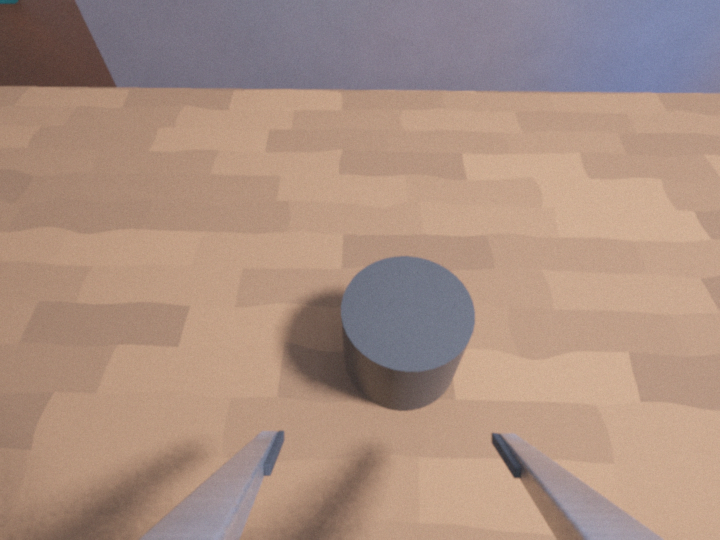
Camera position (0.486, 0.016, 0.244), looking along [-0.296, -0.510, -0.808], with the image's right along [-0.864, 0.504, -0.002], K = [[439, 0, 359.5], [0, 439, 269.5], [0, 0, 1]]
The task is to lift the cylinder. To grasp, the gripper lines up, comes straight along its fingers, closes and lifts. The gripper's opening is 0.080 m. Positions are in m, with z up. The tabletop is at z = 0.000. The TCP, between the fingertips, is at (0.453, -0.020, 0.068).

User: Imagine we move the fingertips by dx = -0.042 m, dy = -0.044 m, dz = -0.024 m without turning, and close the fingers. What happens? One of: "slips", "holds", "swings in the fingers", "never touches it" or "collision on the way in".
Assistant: holds

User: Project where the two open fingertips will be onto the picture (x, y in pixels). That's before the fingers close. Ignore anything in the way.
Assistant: (330, 328) and (487, 330)

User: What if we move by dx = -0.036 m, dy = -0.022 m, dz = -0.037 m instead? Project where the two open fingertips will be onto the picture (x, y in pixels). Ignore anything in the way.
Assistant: (342, 379) and (500, 381)

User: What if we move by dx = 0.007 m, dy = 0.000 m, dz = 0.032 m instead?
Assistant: (251, 418) and (497, 420)

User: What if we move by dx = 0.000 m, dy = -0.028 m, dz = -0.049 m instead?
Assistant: (275, 414) and (432, 416)

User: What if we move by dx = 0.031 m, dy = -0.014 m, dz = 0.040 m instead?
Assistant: (155, 410) and (413, 413)

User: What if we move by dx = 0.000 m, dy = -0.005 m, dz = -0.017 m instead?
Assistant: (285, 436) and (473, 438)

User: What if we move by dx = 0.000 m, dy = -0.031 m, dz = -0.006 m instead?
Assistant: (257, 376) and (441, 377)

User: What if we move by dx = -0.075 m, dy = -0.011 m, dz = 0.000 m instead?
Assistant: (425, 328) and (603, 329)

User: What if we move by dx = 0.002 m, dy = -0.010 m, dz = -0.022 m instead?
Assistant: (278, 433) and (460, 434)
